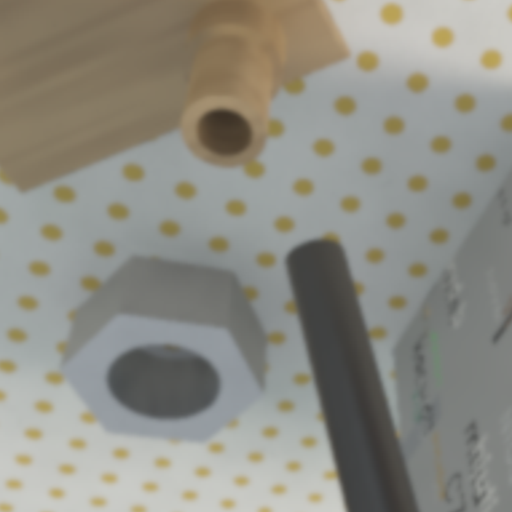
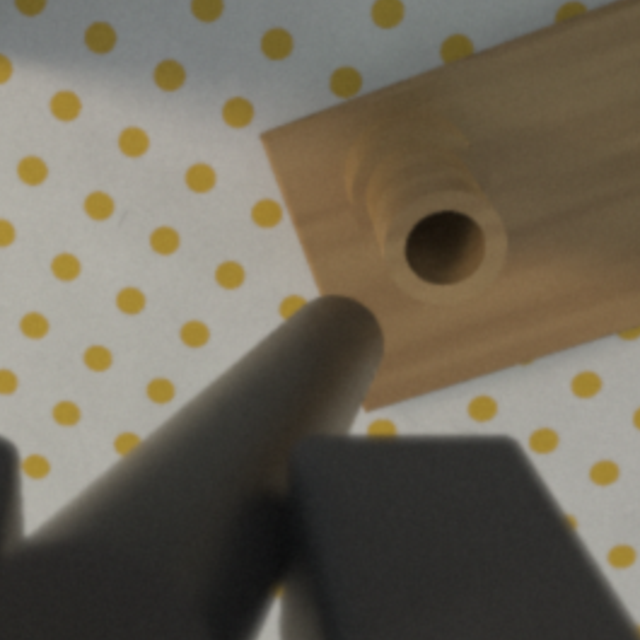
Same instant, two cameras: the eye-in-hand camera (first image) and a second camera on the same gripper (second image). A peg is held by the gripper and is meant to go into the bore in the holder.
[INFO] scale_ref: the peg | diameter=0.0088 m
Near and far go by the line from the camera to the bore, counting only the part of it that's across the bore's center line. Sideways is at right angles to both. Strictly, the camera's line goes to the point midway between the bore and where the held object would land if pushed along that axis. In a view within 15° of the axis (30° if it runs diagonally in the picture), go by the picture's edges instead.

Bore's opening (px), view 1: (224, 132)
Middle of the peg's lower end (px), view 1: (315, 258)
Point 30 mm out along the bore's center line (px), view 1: (208, 243)
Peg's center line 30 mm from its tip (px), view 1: (363, 439)
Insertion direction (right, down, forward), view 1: [-0.12, -0.67, 0.74]
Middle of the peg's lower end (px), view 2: (334, 343)
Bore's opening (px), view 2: (445, 248)
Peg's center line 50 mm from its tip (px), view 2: (217, 498)
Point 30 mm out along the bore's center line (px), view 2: (497, 357)
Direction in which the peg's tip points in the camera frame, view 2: [0.26, -0.08, 0.96]
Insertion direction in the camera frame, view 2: [0.08, -0.34, 0.94]
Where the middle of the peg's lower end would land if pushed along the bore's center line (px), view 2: (315, 229)
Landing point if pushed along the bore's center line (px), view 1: (316, 138)
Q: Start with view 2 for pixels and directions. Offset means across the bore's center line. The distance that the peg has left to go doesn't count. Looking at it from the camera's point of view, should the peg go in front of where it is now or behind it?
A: behind
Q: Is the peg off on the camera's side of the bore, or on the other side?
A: the camera's side
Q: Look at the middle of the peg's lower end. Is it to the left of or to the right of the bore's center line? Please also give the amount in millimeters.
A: Left, 13.3 mm
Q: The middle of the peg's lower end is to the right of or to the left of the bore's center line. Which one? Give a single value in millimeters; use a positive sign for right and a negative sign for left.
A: -13.3
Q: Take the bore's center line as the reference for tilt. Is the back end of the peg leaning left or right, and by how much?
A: Left, 5°
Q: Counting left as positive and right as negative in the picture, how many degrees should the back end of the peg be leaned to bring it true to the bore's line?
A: -5°
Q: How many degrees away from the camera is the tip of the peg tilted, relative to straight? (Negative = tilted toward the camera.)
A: 18°
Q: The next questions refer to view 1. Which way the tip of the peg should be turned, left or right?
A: It should be turned to the right.
